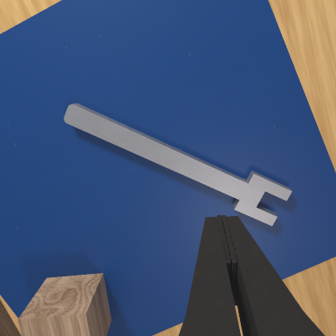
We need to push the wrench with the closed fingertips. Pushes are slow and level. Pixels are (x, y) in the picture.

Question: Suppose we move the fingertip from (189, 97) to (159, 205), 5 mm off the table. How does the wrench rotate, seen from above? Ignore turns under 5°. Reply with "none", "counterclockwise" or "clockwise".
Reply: counterclockwise

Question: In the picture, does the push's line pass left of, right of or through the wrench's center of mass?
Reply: Left of it

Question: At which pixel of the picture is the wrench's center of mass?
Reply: (189, 165)

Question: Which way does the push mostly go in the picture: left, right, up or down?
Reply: down
